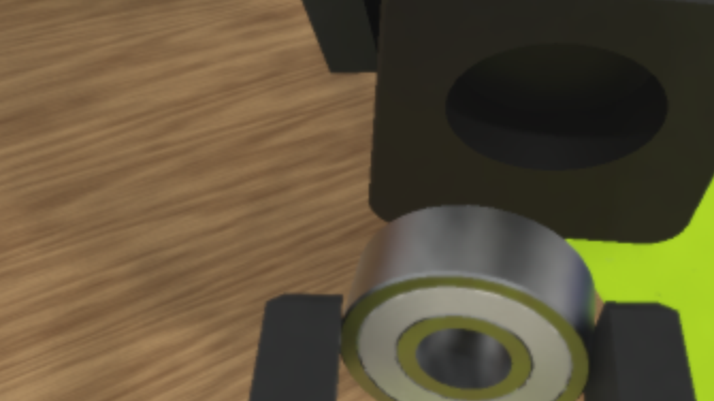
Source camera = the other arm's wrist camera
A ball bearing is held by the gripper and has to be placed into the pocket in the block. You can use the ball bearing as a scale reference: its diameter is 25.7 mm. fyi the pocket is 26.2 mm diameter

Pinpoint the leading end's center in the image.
[476, 290]

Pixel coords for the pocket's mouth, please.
[556, 111]

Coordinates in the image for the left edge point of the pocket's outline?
[445, 110]

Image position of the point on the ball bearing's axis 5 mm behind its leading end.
[469, 328]

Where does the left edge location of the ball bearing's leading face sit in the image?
[357, 280]

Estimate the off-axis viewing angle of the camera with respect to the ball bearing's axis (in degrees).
50.8°

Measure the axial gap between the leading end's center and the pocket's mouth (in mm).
21 mm

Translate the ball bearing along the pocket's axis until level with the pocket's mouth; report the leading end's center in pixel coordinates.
[482, 124]

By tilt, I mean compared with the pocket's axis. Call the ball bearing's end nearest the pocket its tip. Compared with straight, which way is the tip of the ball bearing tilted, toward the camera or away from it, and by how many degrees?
Away from the camera, 14.3°

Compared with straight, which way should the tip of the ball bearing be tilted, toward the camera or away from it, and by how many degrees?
Toward the camera, 14.3°

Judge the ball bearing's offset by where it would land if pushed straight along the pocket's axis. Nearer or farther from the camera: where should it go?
nearer

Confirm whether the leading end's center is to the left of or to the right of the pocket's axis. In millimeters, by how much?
Left, 9 mm

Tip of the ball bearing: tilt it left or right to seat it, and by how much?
Left by 5.7°

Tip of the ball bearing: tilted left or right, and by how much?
Right by 5.7°

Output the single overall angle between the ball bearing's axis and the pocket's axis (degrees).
15.4°
